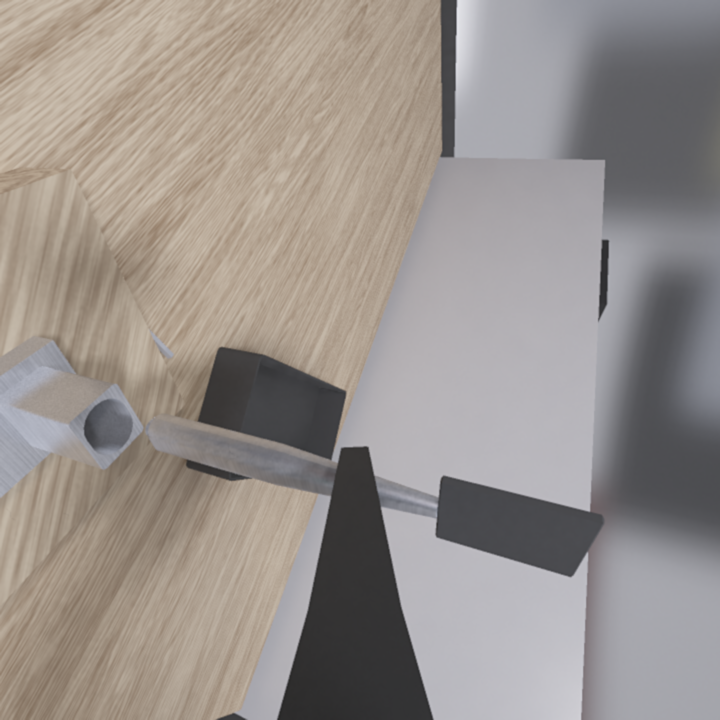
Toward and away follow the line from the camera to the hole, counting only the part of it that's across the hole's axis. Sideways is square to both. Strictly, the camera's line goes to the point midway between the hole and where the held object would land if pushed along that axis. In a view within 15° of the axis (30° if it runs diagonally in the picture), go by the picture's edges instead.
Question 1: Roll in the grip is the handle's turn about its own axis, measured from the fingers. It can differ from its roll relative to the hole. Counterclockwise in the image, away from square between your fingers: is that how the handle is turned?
Yes
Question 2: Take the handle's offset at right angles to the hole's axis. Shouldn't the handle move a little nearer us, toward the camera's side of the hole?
Yes
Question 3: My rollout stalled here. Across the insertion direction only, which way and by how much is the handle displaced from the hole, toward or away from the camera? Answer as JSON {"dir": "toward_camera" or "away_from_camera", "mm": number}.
{"dir": "away_from_camera", "mm": 1.7}
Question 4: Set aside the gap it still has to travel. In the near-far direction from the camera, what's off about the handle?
It's too far from the camera.
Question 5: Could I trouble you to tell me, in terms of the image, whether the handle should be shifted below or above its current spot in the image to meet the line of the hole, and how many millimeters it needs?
Below, 3.2 mm
